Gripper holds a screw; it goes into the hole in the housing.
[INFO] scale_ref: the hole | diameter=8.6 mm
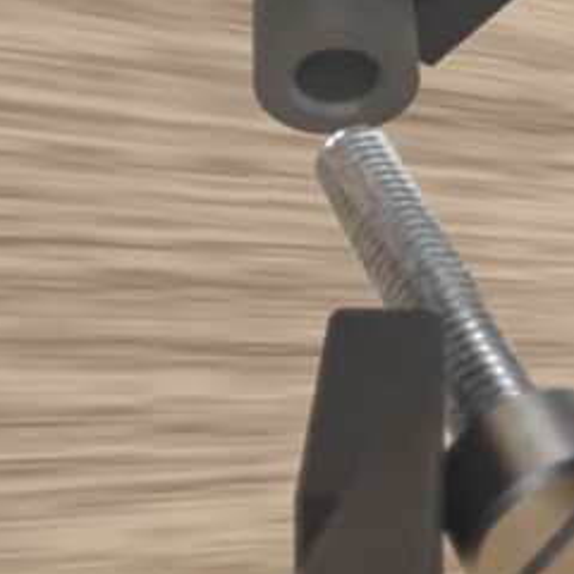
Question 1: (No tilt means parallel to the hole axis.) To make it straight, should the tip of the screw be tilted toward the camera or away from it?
The tip should be tilted 12° toward the camera.
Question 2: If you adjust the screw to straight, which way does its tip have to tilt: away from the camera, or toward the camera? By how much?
Toward the camera, 12 degrees
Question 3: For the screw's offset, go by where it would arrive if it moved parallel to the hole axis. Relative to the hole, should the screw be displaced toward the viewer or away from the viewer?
Away from the viewer
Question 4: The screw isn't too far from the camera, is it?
No, it isn't.
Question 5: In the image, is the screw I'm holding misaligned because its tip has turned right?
No
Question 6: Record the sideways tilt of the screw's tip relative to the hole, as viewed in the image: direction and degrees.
Left, 17°
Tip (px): [352, 157]
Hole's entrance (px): [337, 83]
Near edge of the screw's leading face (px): [348, 126]
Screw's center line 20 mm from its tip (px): [430, 297]
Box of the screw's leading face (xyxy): [314, 124, 390, 189]
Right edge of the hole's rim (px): [379, 80]
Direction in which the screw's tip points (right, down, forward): [-0.36, -0.53, 0.77]
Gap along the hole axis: 10.4 mm
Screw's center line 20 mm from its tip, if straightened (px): [363, 339]
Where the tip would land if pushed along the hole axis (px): [347, 74]
